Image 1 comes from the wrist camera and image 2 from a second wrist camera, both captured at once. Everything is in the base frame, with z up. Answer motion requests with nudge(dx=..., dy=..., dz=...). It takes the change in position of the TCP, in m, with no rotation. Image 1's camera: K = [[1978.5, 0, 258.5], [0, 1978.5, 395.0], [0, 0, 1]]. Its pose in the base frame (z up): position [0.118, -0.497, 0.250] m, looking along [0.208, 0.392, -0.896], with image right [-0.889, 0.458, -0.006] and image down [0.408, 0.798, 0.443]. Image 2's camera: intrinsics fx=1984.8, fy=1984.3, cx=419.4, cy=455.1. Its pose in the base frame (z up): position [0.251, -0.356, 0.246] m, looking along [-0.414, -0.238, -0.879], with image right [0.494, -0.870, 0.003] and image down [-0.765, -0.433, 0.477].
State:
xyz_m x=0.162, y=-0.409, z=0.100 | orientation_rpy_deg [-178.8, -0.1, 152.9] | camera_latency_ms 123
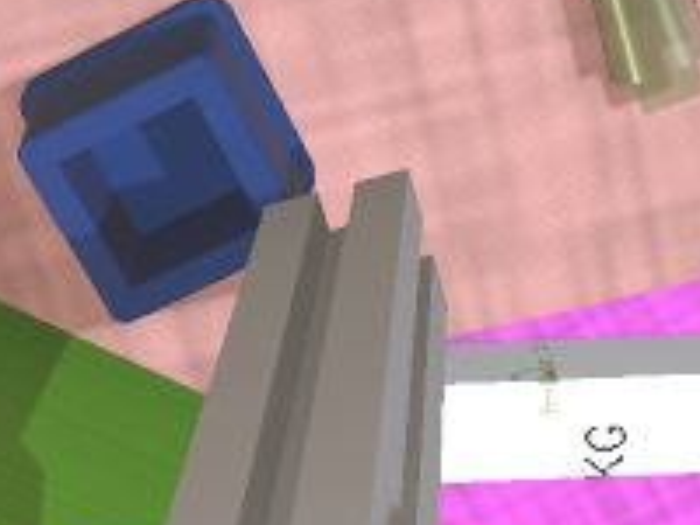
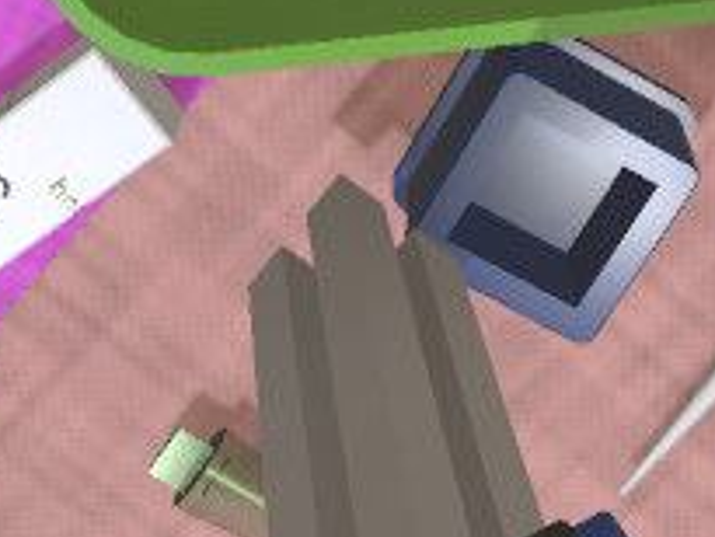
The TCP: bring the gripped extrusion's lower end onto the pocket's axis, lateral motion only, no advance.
nudge(dx=0.020, dy=-0.019, dz=0.000)
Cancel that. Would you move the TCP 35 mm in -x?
nudge(dx=-0.035, dy=0.000, dz=0.000)
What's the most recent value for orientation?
[-178.8, -0.1, 152.9]
